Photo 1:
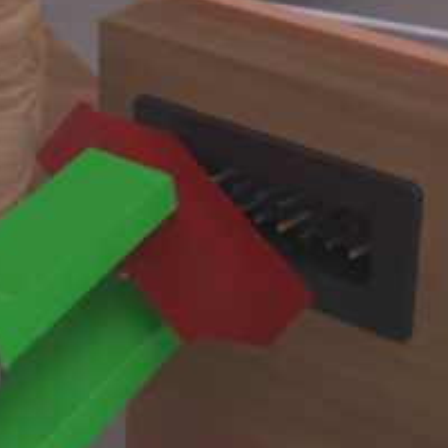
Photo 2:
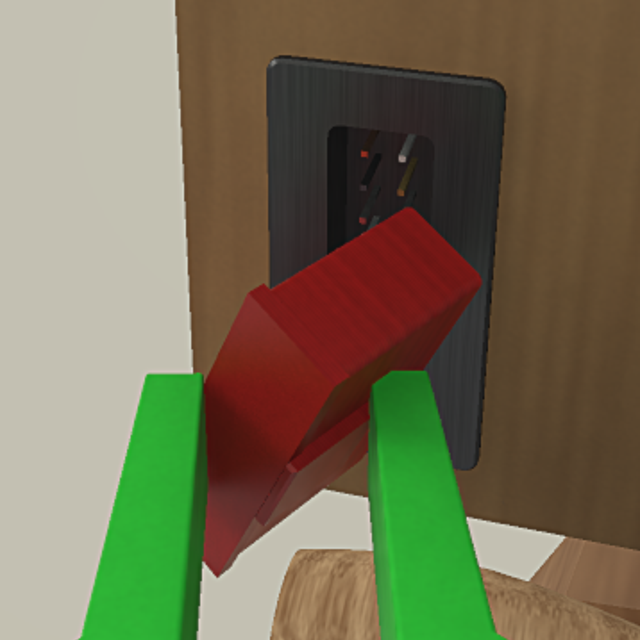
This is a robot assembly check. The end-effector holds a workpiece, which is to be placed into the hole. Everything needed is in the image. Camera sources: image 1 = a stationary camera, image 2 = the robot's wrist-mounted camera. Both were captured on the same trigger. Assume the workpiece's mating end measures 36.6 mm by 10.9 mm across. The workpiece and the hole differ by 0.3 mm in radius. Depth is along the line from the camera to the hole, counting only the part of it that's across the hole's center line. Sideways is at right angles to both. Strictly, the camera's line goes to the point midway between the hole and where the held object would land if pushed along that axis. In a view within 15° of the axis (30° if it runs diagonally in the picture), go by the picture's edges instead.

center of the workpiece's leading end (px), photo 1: (216, 236)
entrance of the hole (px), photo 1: (263, 215)
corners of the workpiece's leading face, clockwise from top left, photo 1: (169, 129), (316, 297), (267, 350), (125, 181)
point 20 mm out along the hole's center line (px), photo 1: (179, 261)
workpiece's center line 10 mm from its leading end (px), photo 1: (179, 228)
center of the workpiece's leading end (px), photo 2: (383, 341)
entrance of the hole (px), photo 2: (376, 278)
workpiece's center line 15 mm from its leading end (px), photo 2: (286, 408)
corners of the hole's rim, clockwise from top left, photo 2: (327, 123), (435, 137), (421, 419), (325, 402)
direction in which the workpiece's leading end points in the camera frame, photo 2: [0.69, -0.34, 0.64]
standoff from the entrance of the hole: 6.7 mm
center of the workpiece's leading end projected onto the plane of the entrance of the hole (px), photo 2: (395, 307)
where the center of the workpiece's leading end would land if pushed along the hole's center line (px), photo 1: (243, 221)

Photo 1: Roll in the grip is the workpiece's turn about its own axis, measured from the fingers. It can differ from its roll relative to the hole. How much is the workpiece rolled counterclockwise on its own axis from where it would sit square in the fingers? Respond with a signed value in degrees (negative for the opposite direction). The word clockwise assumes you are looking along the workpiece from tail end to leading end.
-25.0

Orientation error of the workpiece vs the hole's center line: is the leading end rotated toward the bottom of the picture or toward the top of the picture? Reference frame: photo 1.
down

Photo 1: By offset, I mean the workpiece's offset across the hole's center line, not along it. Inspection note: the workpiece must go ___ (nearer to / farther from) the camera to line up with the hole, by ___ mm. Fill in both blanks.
Nearer to, 4.1 mm

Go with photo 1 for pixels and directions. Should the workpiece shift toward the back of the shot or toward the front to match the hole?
Toward the front

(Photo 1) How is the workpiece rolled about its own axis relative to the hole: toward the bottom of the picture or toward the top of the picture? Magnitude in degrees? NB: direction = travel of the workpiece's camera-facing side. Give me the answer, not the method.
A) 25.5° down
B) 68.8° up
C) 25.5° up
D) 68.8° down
A

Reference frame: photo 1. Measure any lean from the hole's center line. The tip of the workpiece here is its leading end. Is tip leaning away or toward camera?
away

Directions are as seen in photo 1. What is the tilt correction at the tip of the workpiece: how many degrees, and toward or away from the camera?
18.4° toward the camera

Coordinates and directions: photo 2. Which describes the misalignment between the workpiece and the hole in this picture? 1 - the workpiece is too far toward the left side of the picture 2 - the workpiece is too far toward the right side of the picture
2

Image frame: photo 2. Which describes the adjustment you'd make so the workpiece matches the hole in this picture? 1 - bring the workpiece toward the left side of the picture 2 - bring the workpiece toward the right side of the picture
1

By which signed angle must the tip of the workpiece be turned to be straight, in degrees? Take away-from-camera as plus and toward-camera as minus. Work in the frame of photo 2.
+8.9°

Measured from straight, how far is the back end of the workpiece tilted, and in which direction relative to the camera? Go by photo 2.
8.9°, away from the camera
